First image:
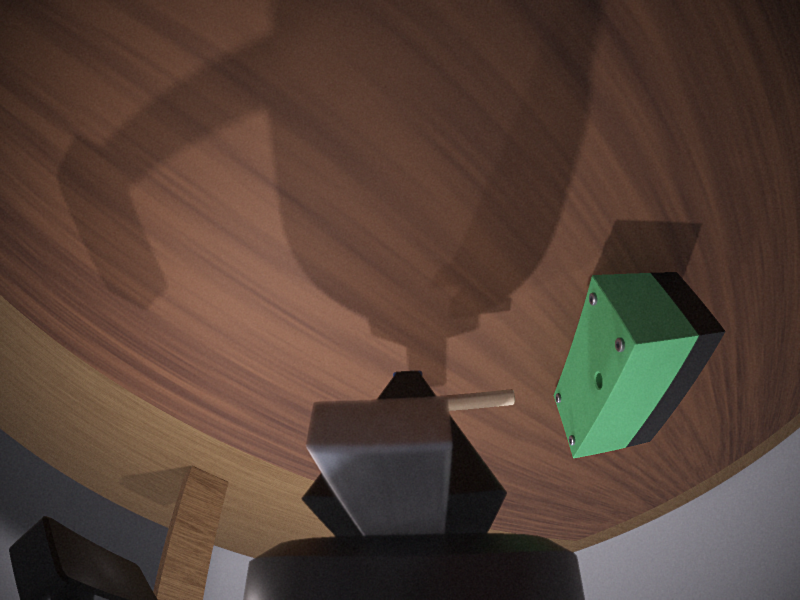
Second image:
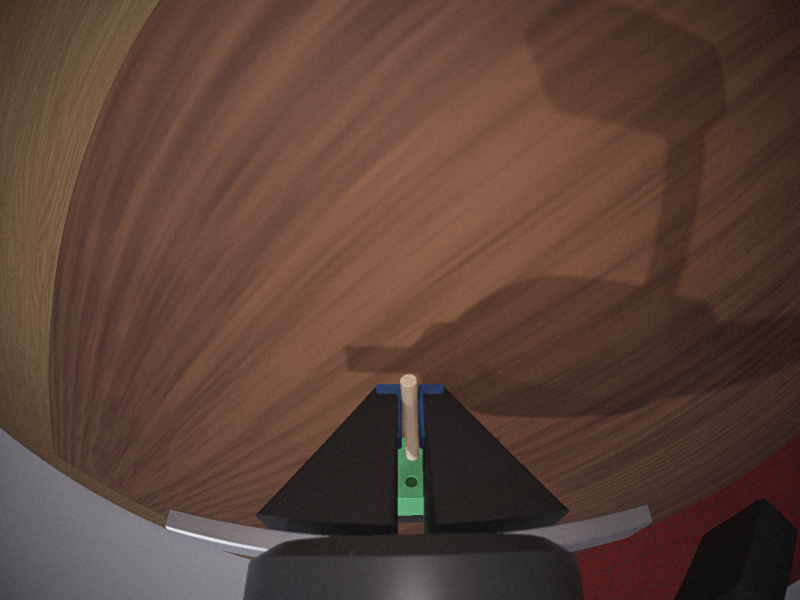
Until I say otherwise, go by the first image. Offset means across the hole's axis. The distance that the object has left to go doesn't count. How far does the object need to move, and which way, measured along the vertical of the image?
1.7 mm toward the top
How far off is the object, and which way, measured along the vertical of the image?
1.7 mm toward the bottom
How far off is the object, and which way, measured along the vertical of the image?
1.7 mm toward the bottom
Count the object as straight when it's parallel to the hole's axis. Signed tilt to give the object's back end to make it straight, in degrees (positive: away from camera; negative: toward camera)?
-3.4°
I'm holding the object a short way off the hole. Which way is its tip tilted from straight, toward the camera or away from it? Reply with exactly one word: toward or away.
toward
